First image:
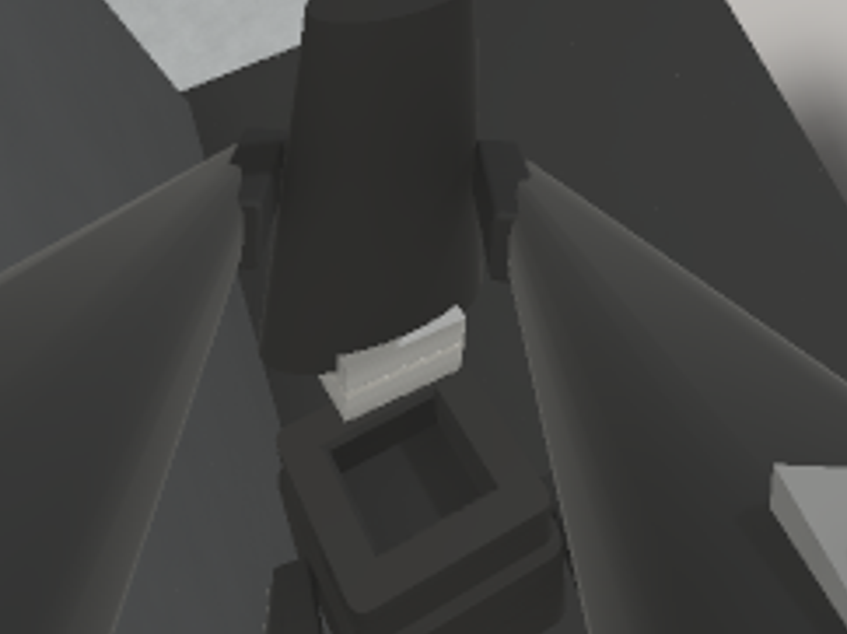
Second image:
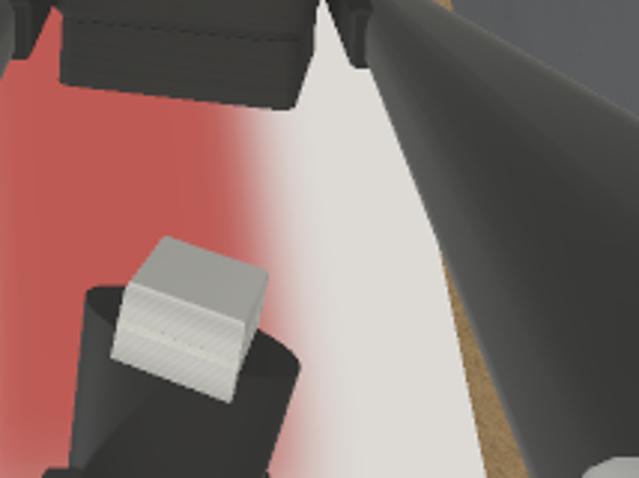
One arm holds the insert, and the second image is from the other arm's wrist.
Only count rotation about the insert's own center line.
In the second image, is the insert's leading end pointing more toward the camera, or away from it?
Toward

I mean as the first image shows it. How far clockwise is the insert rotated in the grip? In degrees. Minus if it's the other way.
-31

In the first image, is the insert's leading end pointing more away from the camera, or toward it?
Away
